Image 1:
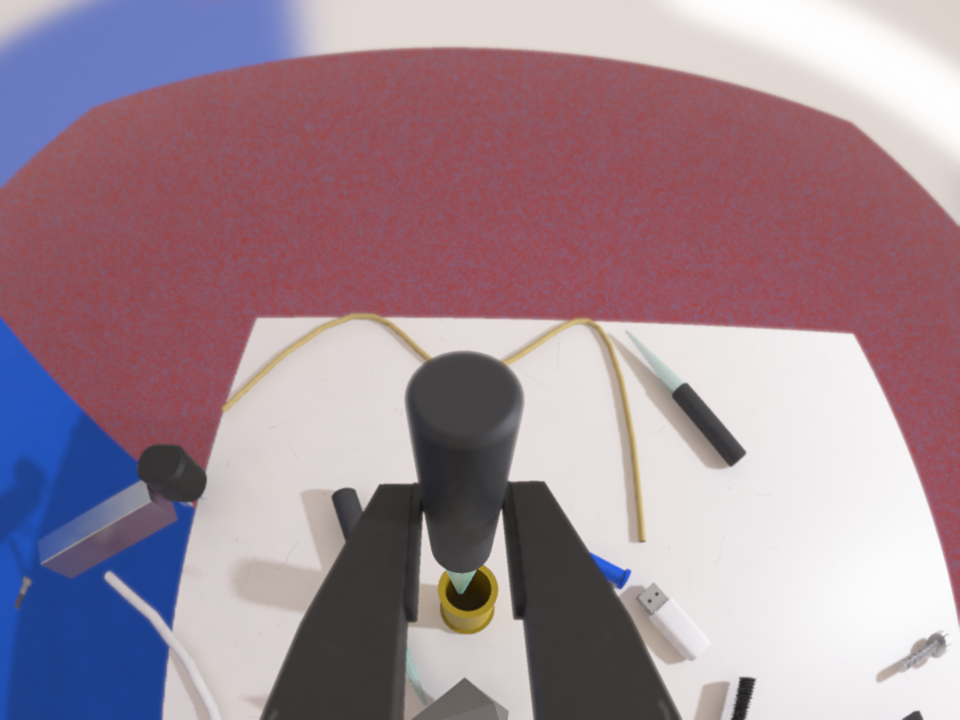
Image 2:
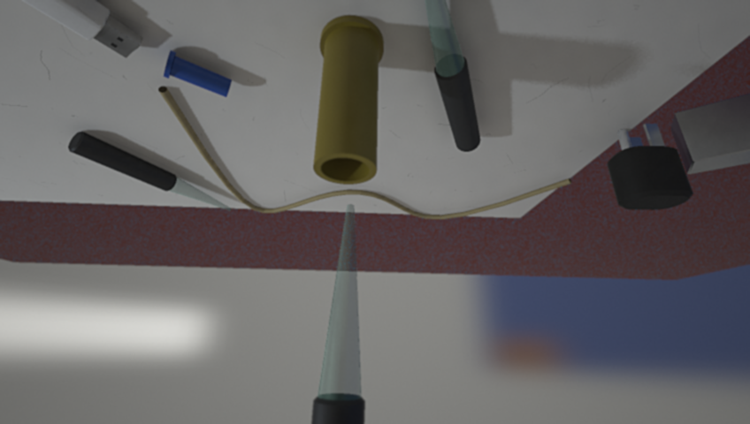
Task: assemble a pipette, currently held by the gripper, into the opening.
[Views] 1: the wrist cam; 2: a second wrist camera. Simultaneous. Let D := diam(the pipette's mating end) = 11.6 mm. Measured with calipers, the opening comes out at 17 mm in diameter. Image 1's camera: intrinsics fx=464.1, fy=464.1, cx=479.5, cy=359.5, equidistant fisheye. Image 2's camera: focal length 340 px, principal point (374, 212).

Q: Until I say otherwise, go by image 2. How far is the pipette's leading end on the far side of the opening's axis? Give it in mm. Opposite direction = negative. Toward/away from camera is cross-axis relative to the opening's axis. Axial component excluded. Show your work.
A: Tip at (350, 205), opening at (345, 170)
Gap along the axis ≈ 14.4 mm
Pushed straight in, it lands at (352, 166)
Its miss has a component of 4.4 px nearer to the camera
Scale that way ≈ 1.43 px/mm
Offset = 4.4 / 1.43 = 3.1 mm
So: -3.1
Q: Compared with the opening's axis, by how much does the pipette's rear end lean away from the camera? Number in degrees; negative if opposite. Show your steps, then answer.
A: If it were straight, the pipette would be seen about 67° from end-on
It's seen about 69° from end-on
Its rear end leans 69 - 67 = 2° further from the camera, so its tip points nearer to the camera
So: 2
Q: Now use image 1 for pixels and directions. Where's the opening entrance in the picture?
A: (468, 589)
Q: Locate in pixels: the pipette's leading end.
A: (460, 590)
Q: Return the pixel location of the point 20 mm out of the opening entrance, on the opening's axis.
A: (468, 579)
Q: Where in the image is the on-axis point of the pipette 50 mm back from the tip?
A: (461, 550)
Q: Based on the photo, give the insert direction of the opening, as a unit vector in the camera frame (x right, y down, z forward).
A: [-0.03, 0.61, 0.79]
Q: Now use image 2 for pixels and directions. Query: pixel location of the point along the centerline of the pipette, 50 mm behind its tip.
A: (340, 377)
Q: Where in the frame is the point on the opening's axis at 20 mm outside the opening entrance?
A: (342, 224)
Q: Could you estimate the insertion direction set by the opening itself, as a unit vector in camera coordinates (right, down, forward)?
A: [0.02, -0.93, 0.37]
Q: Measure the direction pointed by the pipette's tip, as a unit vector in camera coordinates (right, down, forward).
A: [0.03, -0.94, 0.35]
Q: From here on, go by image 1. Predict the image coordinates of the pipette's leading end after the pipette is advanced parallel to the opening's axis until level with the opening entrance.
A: (460, 596)
